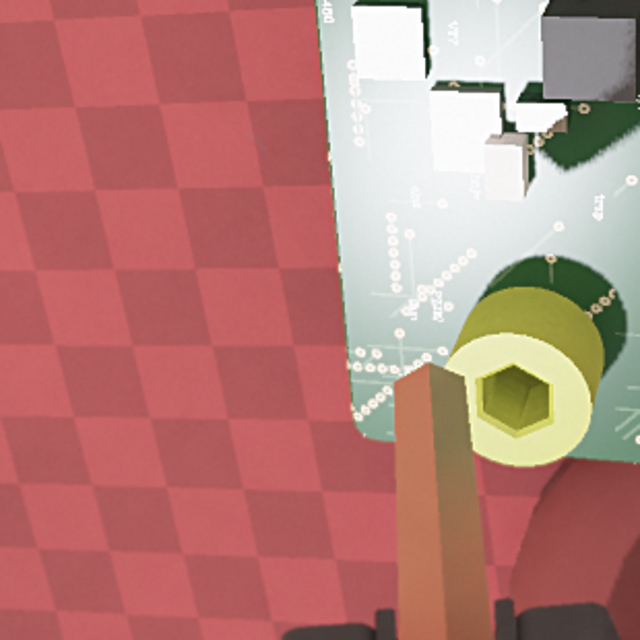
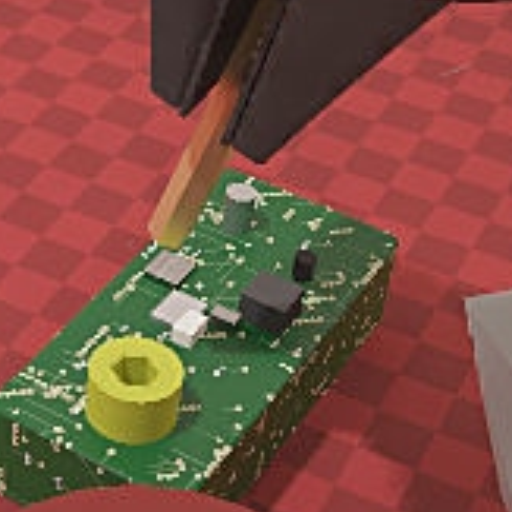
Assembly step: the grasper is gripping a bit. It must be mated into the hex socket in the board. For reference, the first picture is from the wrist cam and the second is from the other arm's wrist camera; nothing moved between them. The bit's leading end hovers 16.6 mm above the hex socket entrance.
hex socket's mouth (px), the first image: x=514, y=401
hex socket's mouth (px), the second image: x=136, y=368
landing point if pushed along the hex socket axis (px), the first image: x=475, y=290
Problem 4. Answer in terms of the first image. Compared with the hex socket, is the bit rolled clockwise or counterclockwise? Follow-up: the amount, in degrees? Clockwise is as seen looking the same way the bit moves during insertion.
0°
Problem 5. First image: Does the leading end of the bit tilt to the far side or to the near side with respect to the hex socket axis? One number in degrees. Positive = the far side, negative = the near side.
6
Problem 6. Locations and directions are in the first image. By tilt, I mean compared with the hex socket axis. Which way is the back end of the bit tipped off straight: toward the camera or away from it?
The back end is tipped toward the camera.
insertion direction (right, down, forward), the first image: [0.19, -0.39, 0.90]
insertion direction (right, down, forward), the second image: [-0.01, 0.76, 0.64]
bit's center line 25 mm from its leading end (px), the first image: x=444, y=615
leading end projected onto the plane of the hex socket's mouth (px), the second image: x=156, y=320
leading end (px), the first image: x=430, y=394
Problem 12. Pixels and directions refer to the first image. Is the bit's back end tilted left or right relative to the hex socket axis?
right
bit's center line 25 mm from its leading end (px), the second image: x=228, y=114
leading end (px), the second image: x=166, y=235
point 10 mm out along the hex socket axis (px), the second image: x=141, y=318
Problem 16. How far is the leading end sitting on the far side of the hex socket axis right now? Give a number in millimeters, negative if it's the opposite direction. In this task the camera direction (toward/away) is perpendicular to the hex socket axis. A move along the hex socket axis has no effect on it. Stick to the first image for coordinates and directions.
-9
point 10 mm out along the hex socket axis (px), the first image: x=492, y=466
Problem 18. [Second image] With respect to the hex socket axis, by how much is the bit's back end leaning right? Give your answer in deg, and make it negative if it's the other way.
14
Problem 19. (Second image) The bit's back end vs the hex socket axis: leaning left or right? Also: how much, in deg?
right, 14°
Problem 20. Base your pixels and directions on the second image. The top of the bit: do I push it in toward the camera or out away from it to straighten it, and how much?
Out away from the camera, 7 degrees
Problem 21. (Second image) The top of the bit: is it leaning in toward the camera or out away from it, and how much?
In toward the camera, 7 degrees
